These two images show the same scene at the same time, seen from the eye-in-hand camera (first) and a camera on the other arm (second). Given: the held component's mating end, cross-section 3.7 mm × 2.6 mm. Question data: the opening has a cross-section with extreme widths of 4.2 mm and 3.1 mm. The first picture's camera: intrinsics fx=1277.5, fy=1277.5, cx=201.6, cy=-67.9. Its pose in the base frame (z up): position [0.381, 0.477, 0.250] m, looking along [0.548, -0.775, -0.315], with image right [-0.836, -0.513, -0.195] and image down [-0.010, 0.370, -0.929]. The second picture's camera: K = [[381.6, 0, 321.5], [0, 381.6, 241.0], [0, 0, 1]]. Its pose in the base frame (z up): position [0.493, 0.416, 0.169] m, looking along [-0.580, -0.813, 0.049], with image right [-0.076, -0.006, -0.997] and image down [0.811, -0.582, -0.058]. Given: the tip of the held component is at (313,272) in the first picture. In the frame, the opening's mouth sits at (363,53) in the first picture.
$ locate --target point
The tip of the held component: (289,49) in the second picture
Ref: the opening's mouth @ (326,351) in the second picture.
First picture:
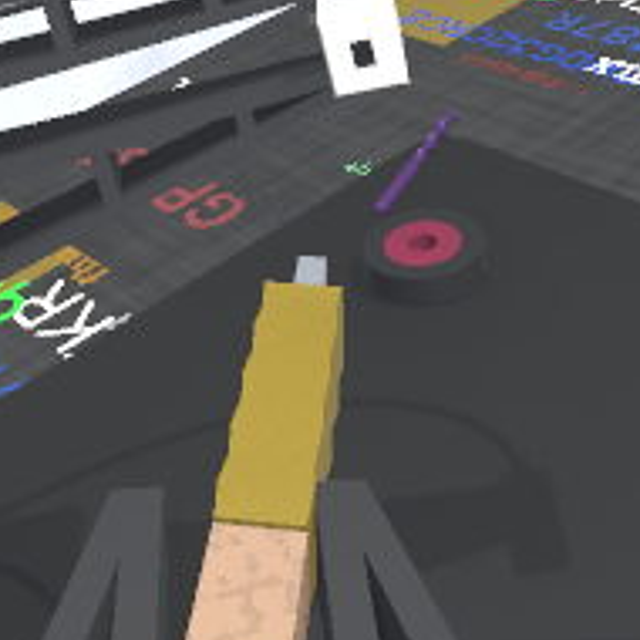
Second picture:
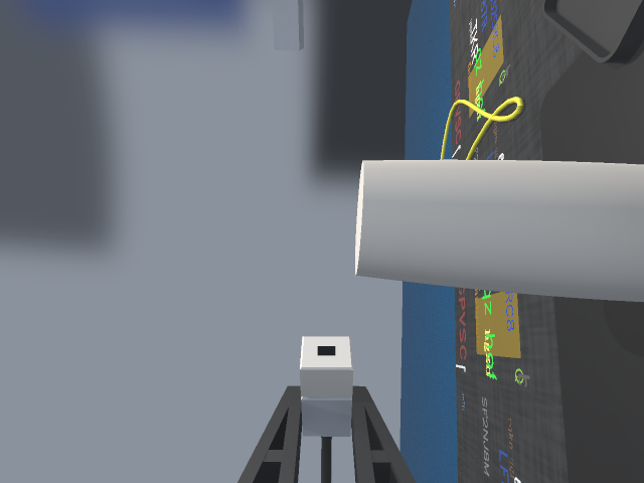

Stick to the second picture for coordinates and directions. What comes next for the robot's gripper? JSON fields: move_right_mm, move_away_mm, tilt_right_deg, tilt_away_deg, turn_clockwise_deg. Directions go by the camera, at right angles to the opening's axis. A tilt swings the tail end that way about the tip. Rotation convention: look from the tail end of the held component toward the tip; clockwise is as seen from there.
{"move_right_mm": 5.5, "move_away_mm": 5.6, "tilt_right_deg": 0, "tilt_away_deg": 6, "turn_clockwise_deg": -12}

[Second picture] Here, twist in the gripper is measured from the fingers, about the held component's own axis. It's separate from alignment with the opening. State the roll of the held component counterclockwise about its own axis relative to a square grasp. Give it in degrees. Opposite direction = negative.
0
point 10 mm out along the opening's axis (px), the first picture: (365,82)
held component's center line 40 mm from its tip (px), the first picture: (253,612)
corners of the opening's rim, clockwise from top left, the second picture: (317,346), (335,346), (335,355), (317,355)
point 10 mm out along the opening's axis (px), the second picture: (326,317)
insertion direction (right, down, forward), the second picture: [0.01, 0.89, 0.46]
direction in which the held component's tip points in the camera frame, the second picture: [0.00, 0.83, 0.55]
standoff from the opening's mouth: 63.3 mm
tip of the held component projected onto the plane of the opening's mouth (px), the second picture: (302,369)
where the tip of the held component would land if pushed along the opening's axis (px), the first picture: (315,28)
